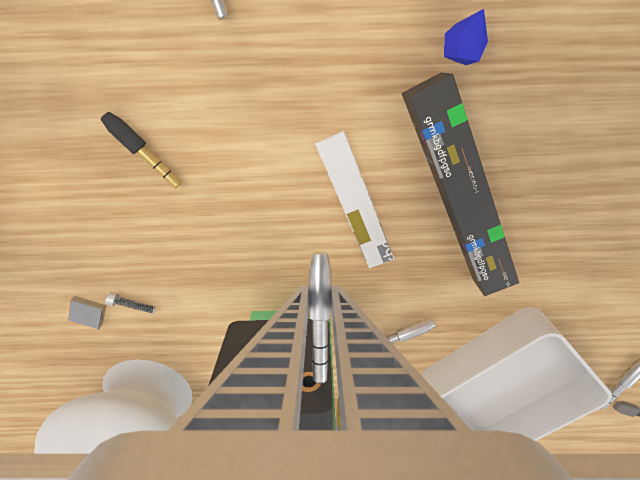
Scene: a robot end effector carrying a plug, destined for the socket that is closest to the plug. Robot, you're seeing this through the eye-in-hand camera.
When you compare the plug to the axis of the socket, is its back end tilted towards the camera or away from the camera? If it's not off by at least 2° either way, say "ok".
Away
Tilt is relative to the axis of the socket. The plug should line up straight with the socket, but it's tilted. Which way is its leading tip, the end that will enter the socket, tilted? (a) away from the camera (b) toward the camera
b
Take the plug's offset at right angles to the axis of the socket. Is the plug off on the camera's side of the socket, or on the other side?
the camera's side
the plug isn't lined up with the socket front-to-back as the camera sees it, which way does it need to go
back, away from the camera
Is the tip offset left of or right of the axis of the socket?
Right
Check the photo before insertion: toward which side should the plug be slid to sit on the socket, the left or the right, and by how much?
The left, 5.0 mm
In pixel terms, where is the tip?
(320, 380)
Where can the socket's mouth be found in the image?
(308, 381)
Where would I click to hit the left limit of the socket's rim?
(301, 382)
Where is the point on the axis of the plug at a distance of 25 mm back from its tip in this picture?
(320, 327)
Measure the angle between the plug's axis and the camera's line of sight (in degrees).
59
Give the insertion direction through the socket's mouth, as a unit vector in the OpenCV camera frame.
[0.03, 0.89, 0.45]
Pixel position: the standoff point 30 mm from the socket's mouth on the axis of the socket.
(305, 329)
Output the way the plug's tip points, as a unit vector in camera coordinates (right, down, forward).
[0.00, 0.98, 0.18]
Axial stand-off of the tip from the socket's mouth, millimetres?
4.3 mm
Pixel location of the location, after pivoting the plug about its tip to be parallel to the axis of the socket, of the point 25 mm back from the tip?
(318, 336)
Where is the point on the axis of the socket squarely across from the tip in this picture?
(308, 374)
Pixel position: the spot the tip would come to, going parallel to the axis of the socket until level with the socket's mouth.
(320, 387)
